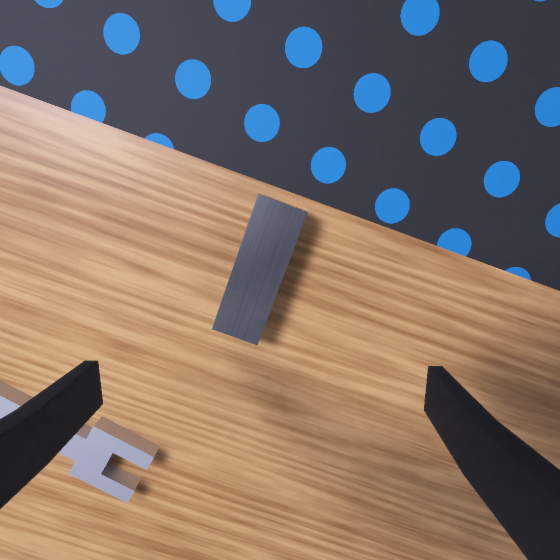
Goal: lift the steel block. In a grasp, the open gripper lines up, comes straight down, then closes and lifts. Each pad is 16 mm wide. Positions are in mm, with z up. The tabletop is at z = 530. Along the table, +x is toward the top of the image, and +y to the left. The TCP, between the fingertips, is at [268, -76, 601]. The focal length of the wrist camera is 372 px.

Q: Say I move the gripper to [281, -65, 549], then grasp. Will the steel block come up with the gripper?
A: No

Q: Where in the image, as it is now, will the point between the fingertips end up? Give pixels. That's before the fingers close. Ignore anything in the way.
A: [244, 303]

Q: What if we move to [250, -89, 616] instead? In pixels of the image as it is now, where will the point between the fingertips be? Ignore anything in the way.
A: [298, 468]

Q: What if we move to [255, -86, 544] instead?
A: [290, 351]

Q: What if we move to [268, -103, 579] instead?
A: [333, 358]

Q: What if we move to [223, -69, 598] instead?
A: [241, 494]

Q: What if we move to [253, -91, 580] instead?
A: [303, 395]

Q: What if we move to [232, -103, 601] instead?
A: [337, 483]

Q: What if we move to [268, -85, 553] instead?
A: [287, 334]
